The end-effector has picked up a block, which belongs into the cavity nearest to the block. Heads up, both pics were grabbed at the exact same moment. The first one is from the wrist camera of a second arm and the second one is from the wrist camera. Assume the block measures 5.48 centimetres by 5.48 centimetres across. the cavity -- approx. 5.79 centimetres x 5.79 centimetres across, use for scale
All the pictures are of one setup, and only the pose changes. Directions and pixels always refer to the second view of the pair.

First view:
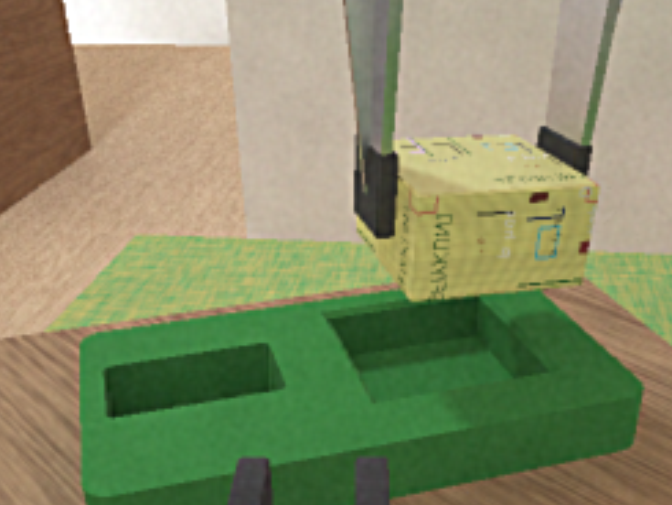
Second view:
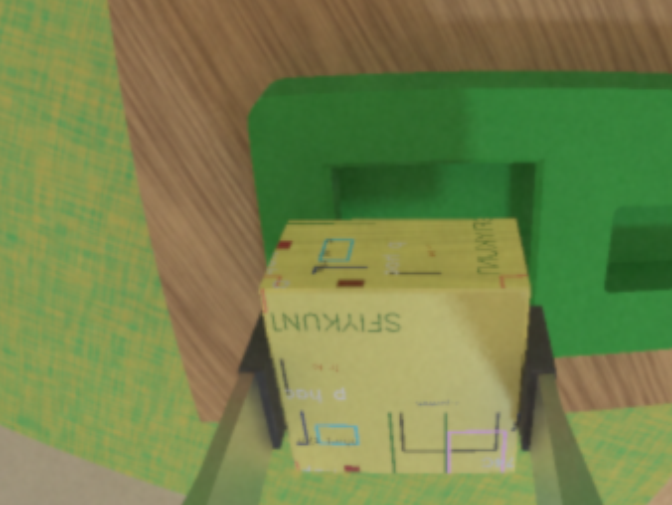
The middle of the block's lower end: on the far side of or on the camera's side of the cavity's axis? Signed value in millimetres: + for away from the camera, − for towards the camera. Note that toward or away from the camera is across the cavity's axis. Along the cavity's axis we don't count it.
0

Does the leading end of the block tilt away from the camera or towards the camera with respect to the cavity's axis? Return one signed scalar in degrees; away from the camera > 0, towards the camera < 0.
0

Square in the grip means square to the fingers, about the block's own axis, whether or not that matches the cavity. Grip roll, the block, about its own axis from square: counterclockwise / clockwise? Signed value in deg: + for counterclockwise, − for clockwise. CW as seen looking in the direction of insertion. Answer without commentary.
0
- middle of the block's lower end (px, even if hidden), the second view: [405, 312]
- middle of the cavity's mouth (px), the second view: [435, 257]
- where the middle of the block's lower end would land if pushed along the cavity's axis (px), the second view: [404, 259]

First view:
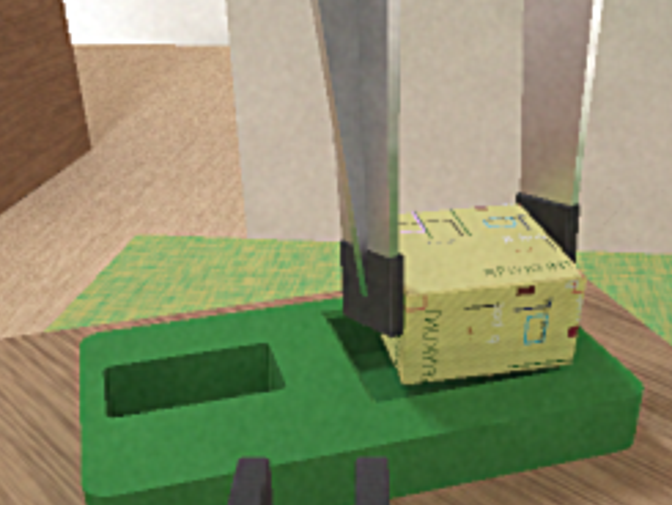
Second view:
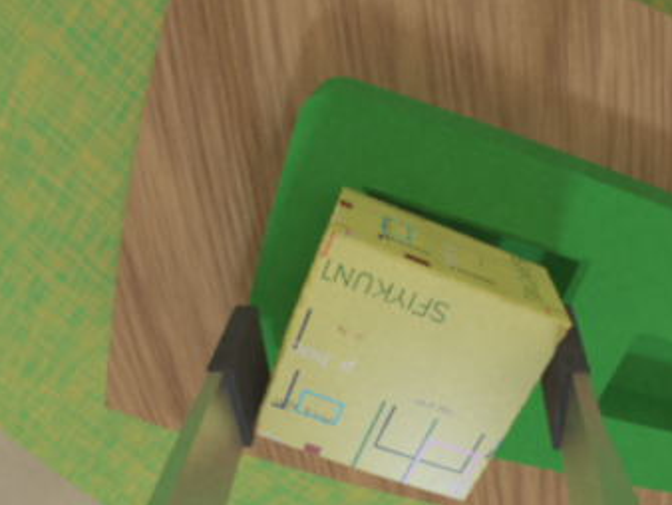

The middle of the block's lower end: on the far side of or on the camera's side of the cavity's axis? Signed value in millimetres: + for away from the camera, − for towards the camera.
-3

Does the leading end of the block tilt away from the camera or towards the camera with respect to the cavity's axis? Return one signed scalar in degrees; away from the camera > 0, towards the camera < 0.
3

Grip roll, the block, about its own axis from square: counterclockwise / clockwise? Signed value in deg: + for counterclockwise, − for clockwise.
-25
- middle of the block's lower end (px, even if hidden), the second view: [404, 318]
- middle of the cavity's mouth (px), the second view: [440, 325]
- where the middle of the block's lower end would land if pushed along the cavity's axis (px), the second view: [404, 314]

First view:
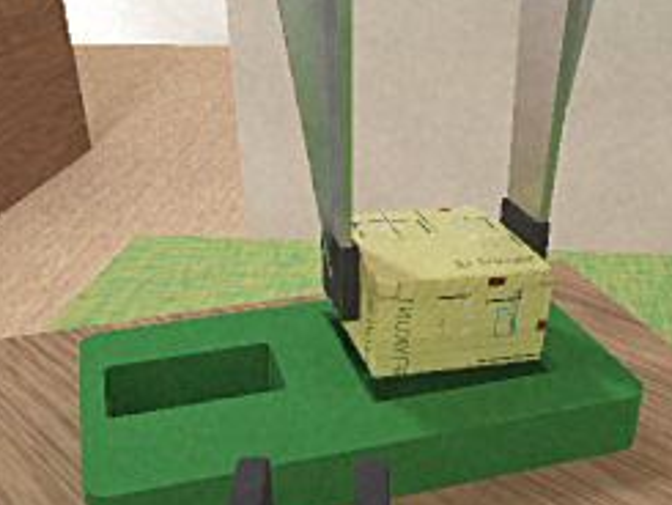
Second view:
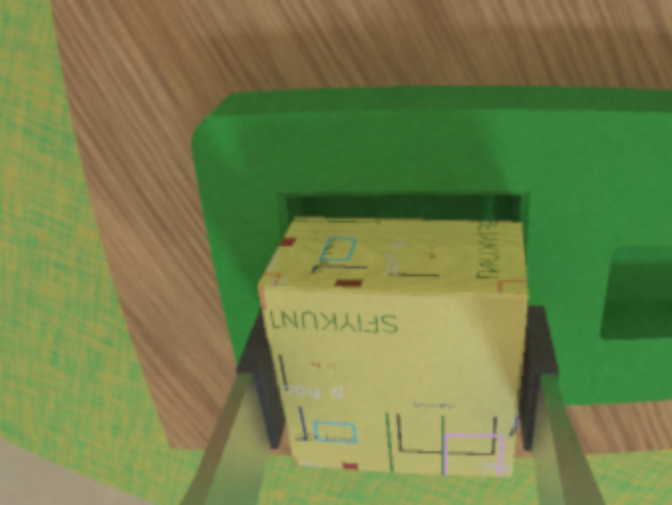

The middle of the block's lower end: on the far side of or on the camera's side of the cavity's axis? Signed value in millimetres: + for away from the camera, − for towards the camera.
2

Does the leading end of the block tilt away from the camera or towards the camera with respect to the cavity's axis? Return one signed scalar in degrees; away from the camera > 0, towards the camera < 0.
0

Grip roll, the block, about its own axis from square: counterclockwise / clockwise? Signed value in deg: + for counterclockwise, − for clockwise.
0
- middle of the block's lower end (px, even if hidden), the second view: [410, 312]
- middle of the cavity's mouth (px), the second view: [405, 298]
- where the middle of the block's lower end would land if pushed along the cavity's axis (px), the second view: [410, 305]

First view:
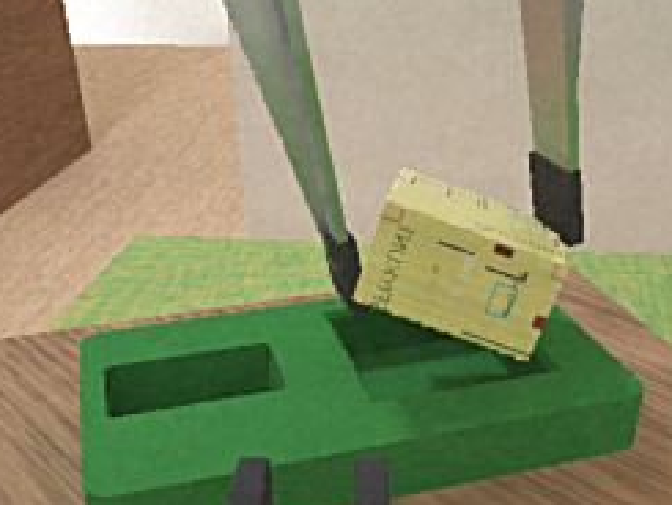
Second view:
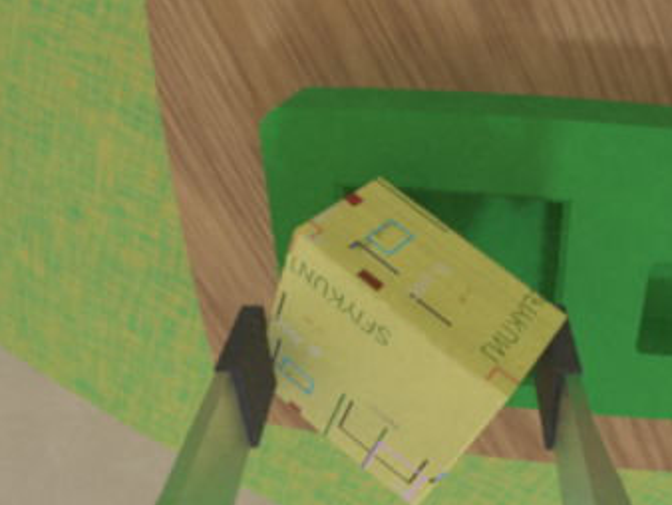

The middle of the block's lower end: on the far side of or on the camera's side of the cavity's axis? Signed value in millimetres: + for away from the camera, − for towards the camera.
-1

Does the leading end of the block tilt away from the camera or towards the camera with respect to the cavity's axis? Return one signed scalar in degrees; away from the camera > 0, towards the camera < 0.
-6

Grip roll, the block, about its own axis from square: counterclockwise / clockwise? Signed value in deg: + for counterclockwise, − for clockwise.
-25
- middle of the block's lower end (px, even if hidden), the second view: [431, 316]
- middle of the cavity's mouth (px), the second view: [449, 292]
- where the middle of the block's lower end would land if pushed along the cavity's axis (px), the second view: [441, 287]

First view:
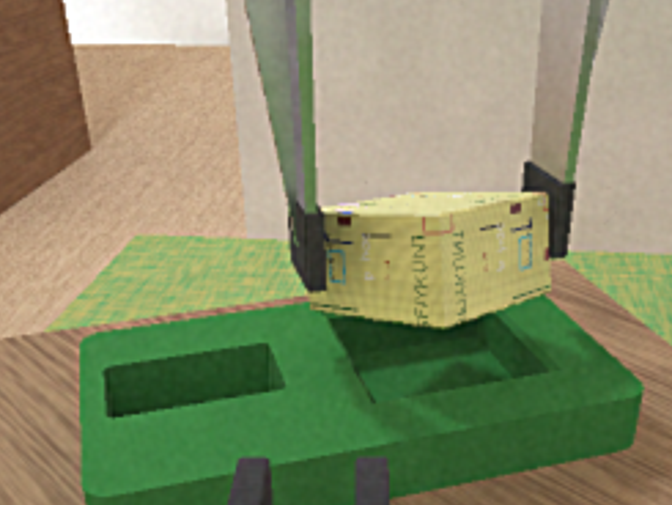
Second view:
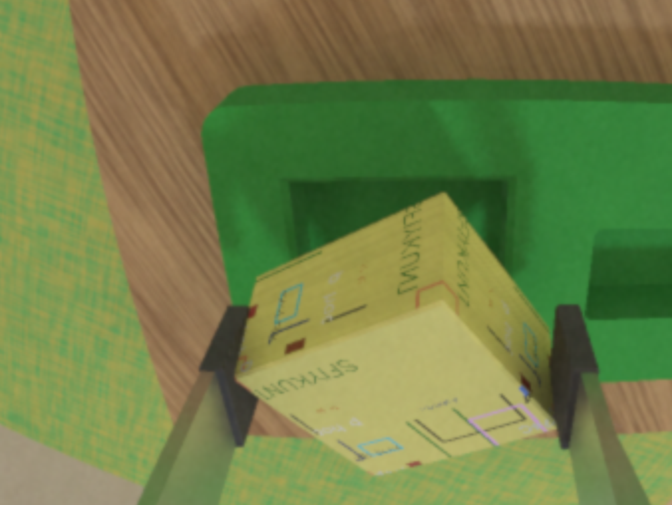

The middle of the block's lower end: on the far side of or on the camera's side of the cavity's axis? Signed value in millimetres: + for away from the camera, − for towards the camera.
-3

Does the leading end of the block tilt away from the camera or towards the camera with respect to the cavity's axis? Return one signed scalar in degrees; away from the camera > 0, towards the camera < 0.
-15

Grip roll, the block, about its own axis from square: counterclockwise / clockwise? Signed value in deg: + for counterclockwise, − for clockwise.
30
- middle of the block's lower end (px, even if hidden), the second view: [407, 302]
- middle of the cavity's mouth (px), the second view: [400, 278]
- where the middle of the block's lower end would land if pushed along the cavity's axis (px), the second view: [409, 270]

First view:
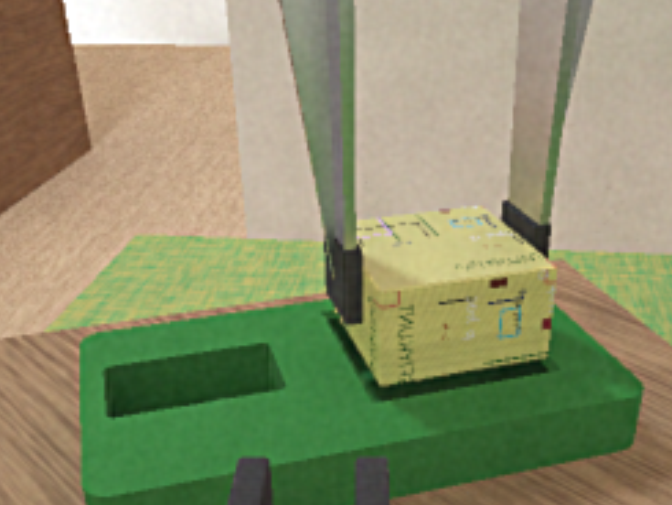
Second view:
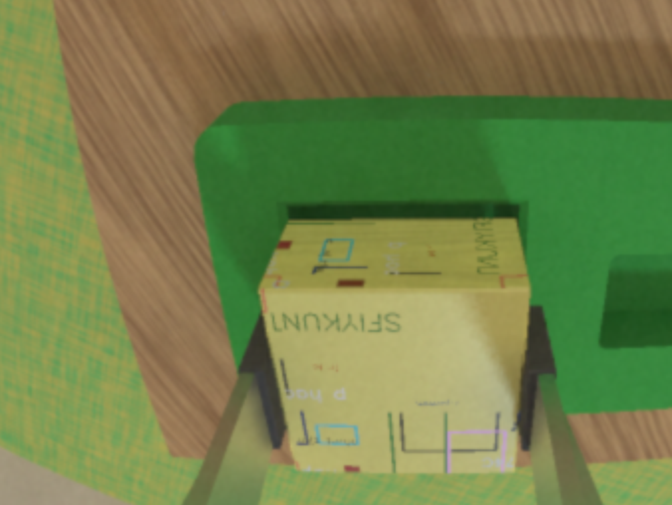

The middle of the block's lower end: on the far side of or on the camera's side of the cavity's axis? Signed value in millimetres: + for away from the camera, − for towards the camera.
0

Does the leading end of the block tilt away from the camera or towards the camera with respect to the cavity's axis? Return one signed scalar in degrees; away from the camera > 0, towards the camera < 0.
0

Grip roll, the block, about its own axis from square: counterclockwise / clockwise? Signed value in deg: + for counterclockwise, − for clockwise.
0
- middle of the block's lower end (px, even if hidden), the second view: [405, 312]
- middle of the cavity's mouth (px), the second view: [405, 306]
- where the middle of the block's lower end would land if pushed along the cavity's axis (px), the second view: [405, 306]
